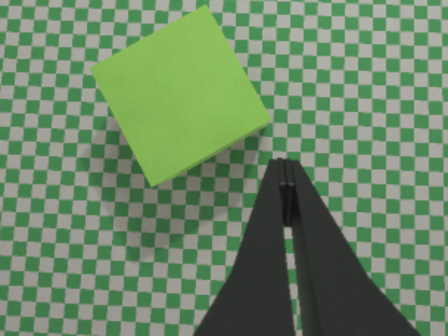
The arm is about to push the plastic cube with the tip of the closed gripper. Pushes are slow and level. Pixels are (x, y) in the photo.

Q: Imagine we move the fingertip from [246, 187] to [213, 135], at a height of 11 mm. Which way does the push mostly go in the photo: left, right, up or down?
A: up

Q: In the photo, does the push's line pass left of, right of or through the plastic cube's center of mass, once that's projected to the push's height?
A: Through it

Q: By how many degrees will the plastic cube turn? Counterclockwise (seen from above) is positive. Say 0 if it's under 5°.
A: 0
